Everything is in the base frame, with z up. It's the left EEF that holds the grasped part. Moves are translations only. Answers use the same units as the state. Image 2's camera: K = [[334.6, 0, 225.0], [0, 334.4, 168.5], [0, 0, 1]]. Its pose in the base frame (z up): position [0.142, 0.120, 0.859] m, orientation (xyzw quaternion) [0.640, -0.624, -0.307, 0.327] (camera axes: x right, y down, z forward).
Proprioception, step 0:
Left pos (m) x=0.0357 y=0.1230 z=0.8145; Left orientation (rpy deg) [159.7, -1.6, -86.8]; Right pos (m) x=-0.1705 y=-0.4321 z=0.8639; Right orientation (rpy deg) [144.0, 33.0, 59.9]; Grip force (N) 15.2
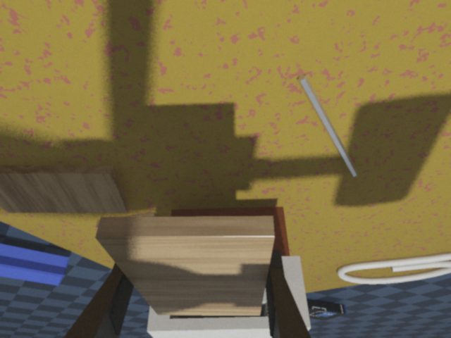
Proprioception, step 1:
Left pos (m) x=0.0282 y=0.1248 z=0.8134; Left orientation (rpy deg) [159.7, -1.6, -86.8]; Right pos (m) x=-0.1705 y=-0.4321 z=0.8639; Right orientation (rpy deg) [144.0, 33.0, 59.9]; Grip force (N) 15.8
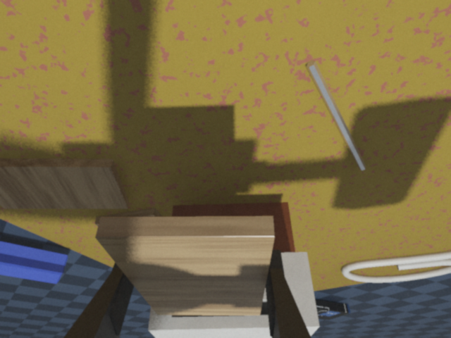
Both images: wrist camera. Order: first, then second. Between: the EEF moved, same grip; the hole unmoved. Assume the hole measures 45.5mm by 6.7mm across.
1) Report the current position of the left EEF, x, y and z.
x=0.0282 y=0.1248 z=0.8134
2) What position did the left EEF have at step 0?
x=0.0357 y=0.1230 z=0.8145
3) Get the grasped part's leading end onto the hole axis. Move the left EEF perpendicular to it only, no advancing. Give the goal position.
x=0.0286 y=0.1187 z=0.8127
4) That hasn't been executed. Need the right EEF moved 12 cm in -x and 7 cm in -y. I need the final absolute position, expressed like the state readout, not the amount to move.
x=-0.2905 y=-0.5021 z=0.8639
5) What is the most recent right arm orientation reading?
[144.0, 33.0, 59.9]
